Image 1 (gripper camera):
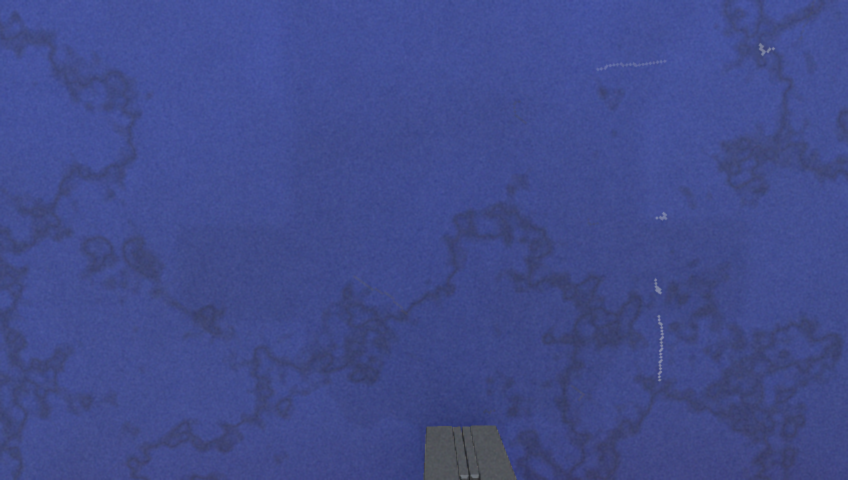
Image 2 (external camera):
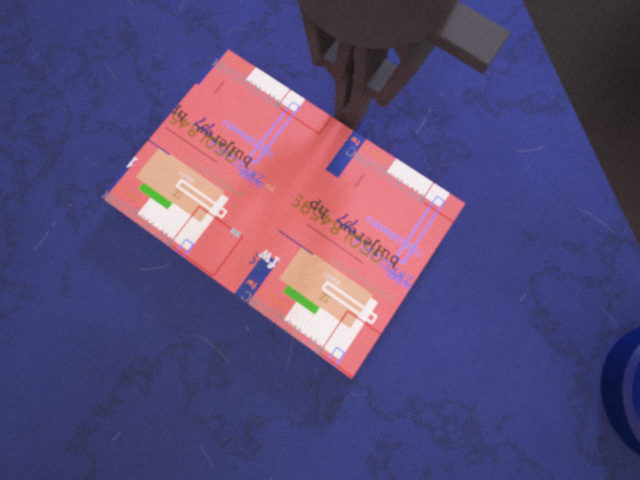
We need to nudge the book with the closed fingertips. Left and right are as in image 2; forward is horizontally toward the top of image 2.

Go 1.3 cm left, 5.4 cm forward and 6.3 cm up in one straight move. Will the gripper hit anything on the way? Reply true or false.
false
